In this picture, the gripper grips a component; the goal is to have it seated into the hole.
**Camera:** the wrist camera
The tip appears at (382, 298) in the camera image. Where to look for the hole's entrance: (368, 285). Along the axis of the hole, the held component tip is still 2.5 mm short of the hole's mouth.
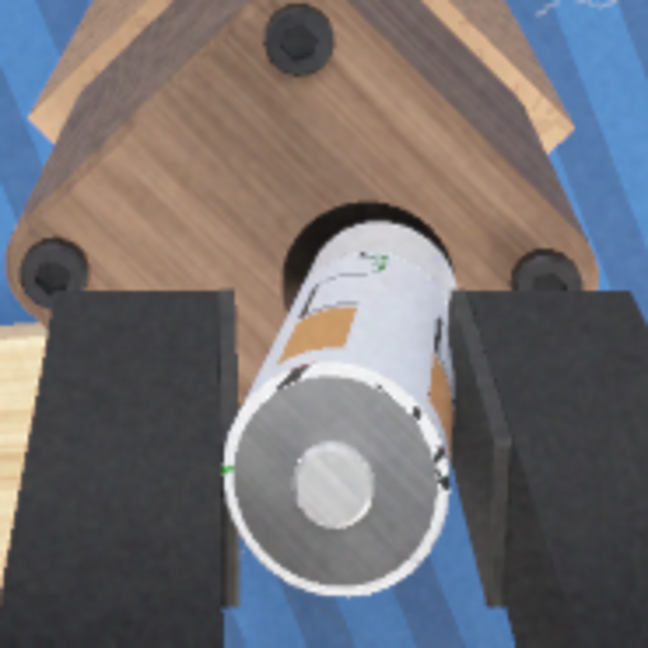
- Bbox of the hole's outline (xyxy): [281, 202, 455, 367]
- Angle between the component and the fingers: 20 degrees
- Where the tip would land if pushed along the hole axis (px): (380, 287)
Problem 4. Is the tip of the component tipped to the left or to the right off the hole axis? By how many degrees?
5 degrees right
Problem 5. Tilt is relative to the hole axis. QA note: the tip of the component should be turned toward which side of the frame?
Left
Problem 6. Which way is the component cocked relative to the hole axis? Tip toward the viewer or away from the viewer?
Away
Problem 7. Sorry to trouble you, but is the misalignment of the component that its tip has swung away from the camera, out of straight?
Yes
